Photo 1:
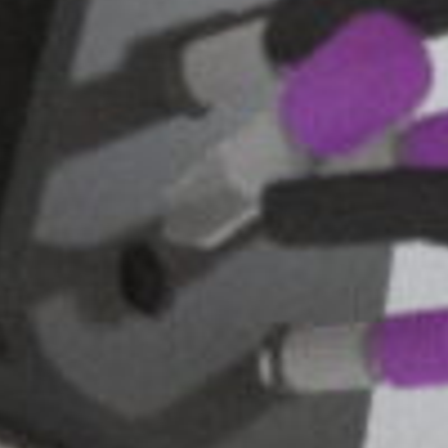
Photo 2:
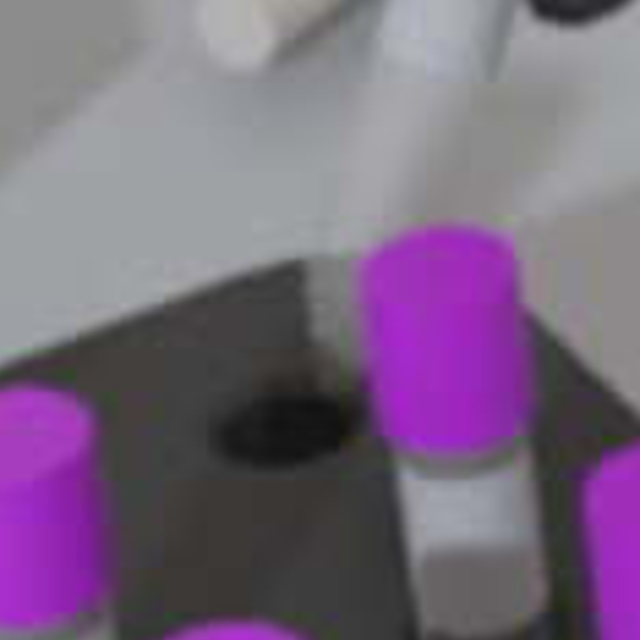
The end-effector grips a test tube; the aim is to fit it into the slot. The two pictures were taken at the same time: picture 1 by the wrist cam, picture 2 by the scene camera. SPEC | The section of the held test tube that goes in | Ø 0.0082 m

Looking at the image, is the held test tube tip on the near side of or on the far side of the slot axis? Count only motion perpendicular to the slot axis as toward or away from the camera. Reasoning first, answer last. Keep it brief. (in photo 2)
Photo 2: leading end at [333, 387], slot at [285, 420]
Photo 1: leading end at [171, 232], slot at [148, 277]
Let g be the gap along the axis, d the offset away from photo 2's camera, and s the offset to the right in photo 2
s ≈ 3.5 mm
In photo 2 it looks 1.6 mm out along the axis: 0.82 g + 0.57 d = 1.6
In photo 1 it looks 3.6 mm out along the axis: 0.75 g - 0.52 d - 0.4 s = 3.6
Solving: g = 4.3 mm, d = -3.4 mm
Final answer: near side

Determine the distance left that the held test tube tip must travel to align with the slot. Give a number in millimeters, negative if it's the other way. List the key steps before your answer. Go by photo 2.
Leading end at [333, 387], slot at [285, 420]
Gap along the axis ≈ 4.3 mm
Pushed straight in, it lands at [341, 440]
Its miss has a component of 52.3 px right
Scale that way ≈ 15.07 px/mm
Offset = 52.3 / 15.07 = 3.5 mm
Final answer: +3.5

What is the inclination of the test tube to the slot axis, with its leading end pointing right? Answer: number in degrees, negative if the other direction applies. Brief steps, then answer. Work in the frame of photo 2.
Leading end at [333, 387]
20 mm back along its center line: [418, 111]
If it were straight, that would be at [296, 134]
The difference has a component of 125.6 px right
At about 15.46 px/mm, that's 125.6 / 15.46 = 8.1 mm
Its rear end leans asin(8.1 / 20) = 24° that way, so its leading end points left
Final answer: -24

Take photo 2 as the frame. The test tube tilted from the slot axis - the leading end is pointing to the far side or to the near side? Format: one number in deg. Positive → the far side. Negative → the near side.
-12
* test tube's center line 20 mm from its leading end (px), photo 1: [242, 176]
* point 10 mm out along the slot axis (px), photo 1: [211, 266]
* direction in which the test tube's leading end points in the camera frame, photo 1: [-0.24, 0.22, 0.95]
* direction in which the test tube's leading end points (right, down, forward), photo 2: [-0.32, 0.92, 0.24]
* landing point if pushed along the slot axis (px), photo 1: [144, 238]
